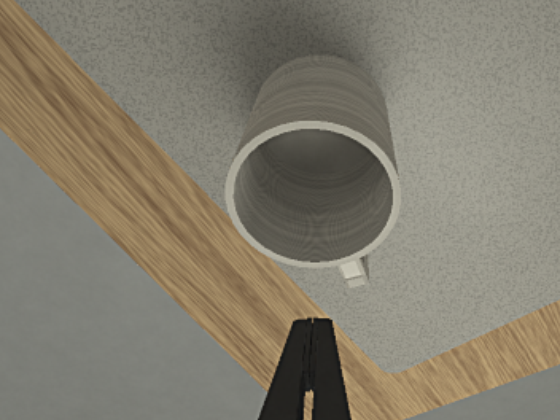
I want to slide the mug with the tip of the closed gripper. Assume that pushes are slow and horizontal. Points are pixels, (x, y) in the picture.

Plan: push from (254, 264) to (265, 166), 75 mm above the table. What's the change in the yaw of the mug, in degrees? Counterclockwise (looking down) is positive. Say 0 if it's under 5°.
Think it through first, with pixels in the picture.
In the picture, it goes mostly up.
The center of mass is at (322, 158). Projected to the push's height, it's at (319, 199).
The push's line passes left of the center of mass.
Pushing up, left of the center of mass, turns it clockwise.
Answer: -43
